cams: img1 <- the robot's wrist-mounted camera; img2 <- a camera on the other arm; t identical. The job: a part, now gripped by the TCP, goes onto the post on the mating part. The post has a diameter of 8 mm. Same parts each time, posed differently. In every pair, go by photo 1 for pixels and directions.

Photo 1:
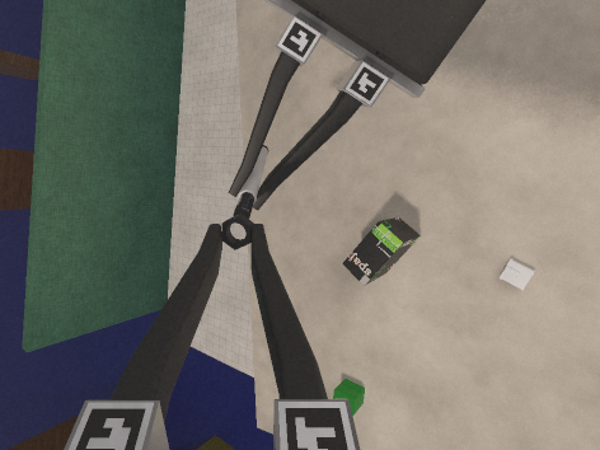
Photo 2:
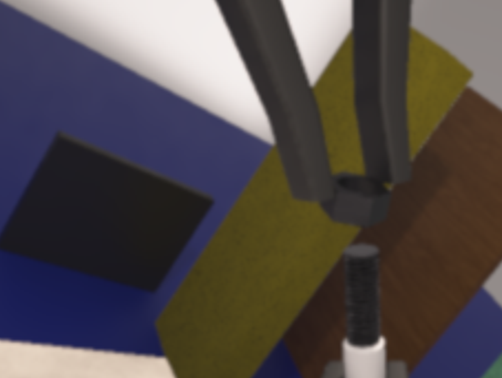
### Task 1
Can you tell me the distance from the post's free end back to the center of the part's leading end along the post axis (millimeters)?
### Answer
7.3 mm

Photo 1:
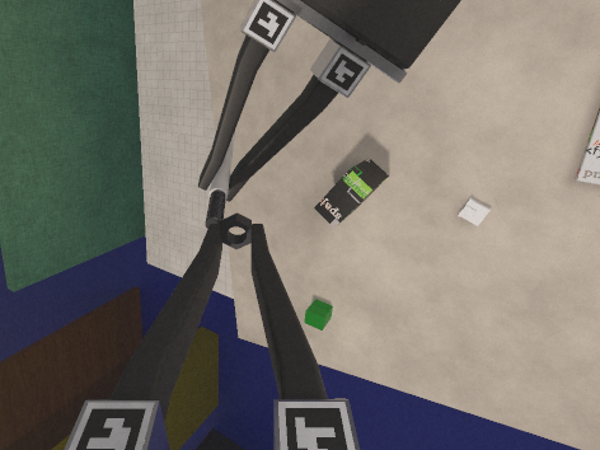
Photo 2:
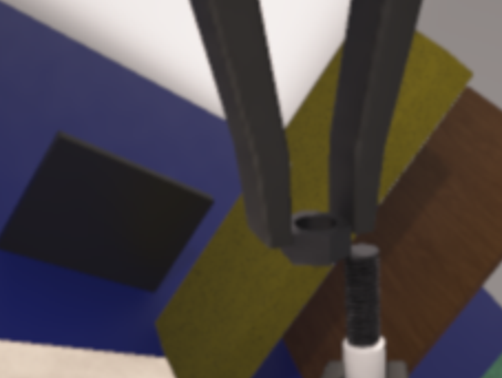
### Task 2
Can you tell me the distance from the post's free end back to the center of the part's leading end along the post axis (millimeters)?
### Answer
1.1 mm

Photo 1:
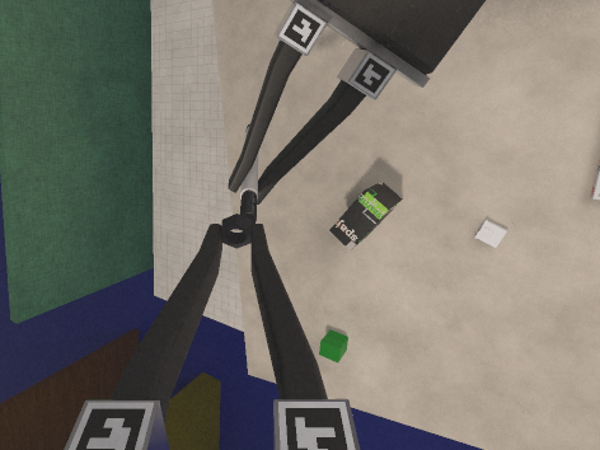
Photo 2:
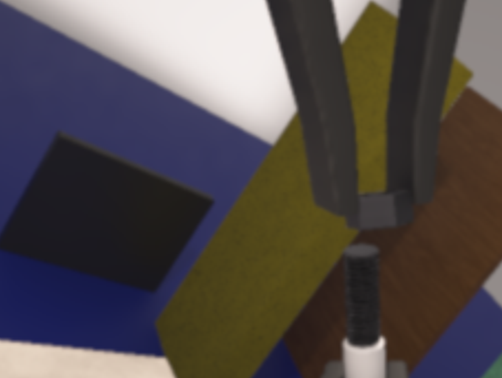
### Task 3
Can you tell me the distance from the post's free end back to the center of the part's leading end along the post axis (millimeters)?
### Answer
5.0 mm
